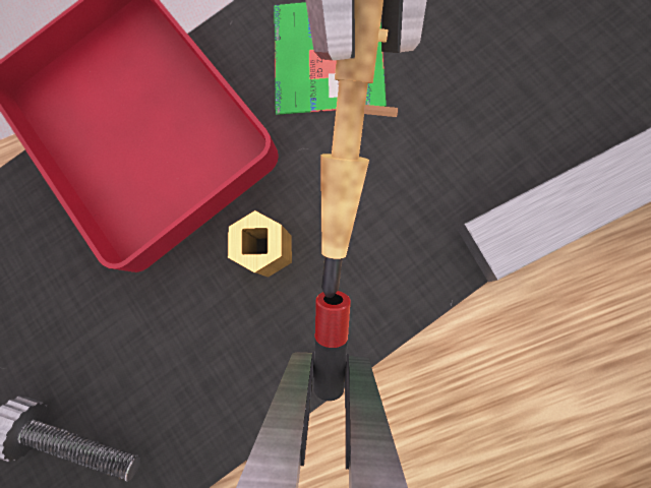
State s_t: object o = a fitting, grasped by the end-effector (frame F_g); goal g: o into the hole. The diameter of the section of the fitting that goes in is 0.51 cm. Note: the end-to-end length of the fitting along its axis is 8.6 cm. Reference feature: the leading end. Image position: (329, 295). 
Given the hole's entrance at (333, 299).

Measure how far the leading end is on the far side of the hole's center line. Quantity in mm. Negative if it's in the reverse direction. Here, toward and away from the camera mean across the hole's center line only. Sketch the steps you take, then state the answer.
Leading end at (329, 295), hole at (333, 299)
Gap along the axis ≈ 1.2 mm
Pushed straight in, it lands at (329, 298)
Its miss has a component of 0.0 px away from the camera
Scale that way ≈ 1.97 px/mm
Offset = 0.0 / 1.97 = 0.0 mm
Answer: 0.0

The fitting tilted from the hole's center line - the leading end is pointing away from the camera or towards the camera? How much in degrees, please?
towards, 9 deg

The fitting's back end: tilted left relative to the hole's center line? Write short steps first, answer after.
Leading end at (329, 295)
50 mm back along its center line: (349, 119)
If it were straight, that would be at (337, 122)
The difference has a component of 12.2 px right
At about 4.04 px/mm, that's 12.2 / 4.04 = 3.0 mm
Its back end leans asin(3.0 / 50) = 3° that way, so its leading end points left
Answer: no
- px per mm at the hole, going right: 3.4
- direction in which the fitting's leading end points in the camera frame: [-0.09, 0.95, 0.31]
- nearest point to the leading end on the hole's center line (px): (333, 295)
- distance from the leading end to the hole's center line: 1.3 mm
